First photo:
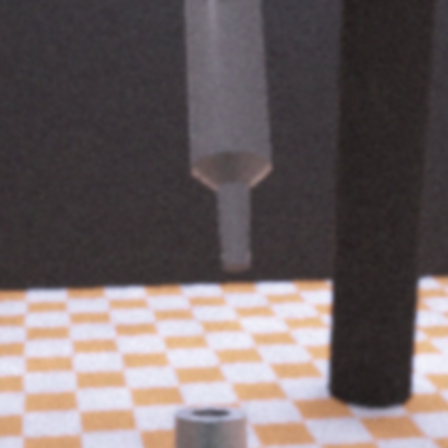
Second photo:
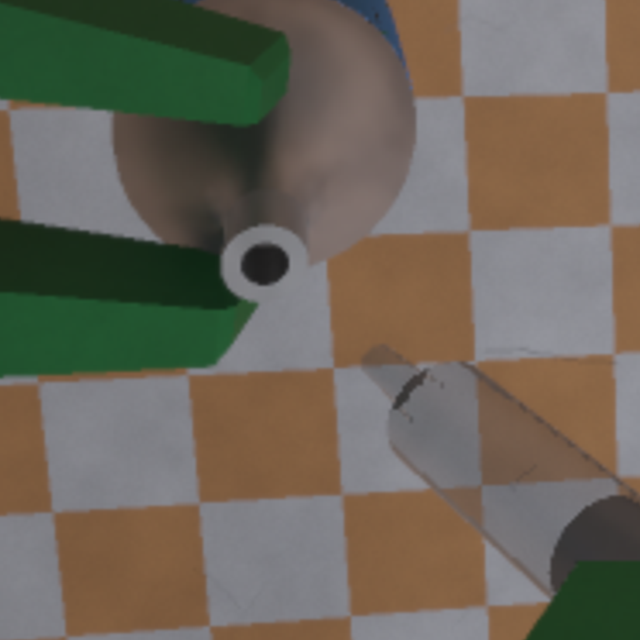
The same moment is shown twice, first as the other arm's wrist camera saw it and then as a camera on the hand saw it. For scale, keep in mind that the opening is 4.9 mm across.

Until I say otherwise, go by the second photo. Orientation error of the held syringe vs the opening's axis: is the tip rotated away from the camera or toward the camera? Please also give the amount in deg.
Toward, 1°

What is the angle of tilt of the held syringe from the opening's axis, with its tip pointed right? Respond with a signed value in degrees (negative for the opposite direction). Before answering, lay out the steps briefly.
Tip at [377, 360]
30 mm back along its center line: [524, 485]
If it were straight, that would be at [396, 511]
The difference has a component of 131.8 px right
At about 12.15 px/mm, that's 131.8 / 12.15 = 10.8 mm
Its back end leans asin(10.8 / 30) = 21° that way, so its tip points left
Answer: -21

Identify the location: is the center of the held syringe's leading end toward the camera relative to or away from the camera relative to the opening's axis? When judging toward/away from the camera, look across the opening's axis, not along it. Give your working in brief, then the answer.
The second photo: tip at [377, 360], opening at [265, 264]
The first photo: tip at [236, 267], opening at [210, 413]
Let g be the gap along the axis, d the offset away from the second photo's camera, and s the offset to the right in the second photo
s ≈ 10.5 mm
In the second photo it looks 9.9 mm out along the axis: 0.36 g + 0.93 d - 0.07 s = 9.9
In the first photo it looks 18.5 mm out along the axis: 0.98 g + 0.03 d + 0.2 s = 18.5
Solving: g = 16.6 mm, d = 5.0 mm
Answer: Away
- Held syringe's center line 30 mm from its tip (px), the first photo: [225, 63]
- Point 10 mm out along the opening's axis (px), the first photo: [210, 328]
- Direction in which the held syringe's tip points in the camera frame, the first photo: [0.04, 0.93, -0.35]
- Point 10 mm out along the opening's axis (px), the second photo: [264, 300]
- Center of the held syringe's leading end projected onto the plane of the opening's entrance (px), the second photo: [369, 296]
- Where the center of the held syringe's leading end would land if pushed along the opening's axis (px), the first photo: [236, 395]

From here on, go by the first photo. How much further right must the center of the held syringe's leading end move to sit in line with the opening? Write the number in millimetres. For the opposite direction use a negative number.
-3.2
